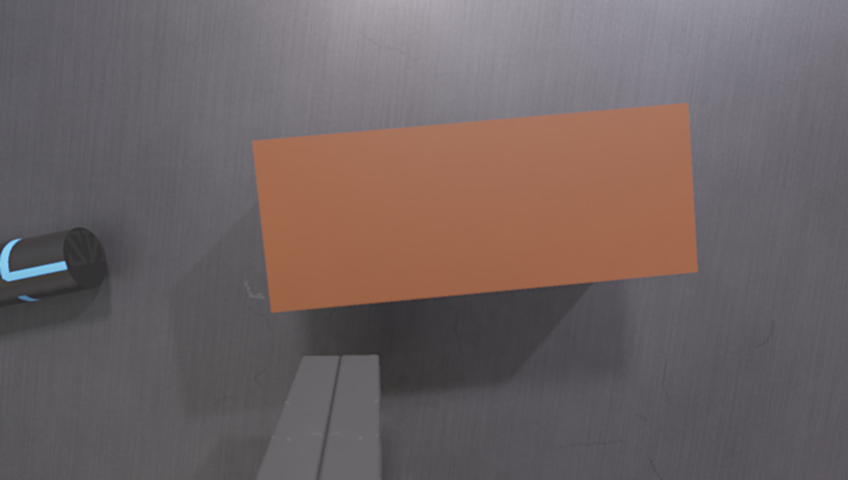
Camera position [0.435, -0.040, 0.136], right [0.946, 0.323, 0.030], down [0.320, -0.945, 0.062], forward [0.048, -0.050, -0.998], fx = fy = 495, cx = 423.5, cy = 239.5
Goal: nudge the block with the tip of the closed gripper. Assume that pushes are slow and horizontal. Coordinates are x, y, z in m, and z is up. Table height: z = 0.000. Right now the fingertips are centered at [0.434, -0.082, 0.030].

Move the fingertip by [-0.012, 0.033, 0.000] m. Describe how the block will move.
It slides, and turns clockwise by about 25° (seen from above).

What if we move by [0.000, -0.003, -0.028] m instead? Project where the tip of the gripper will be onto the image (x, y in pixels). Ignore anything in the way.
[353, 364]

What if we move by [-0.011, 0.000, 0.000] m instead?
[294, 376]

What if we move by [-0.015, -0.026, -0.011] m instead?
[254, 455]
